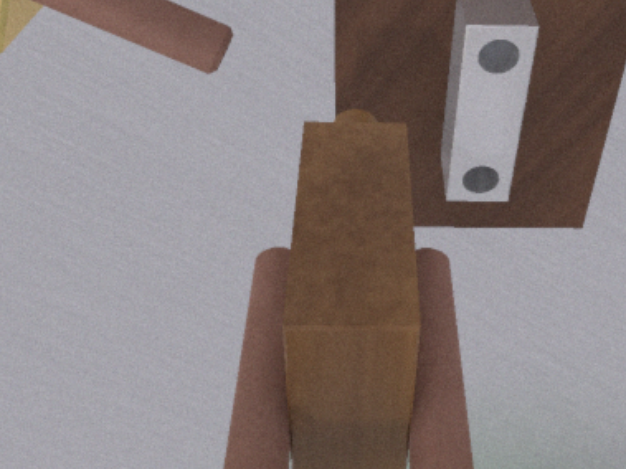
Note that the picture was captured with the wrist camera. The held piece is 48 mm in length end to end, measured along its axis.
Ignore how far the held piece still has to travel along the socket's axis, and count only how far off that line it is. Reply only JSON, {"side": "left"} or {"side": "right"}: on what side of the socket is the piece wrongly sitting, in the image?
{"side": "left"}
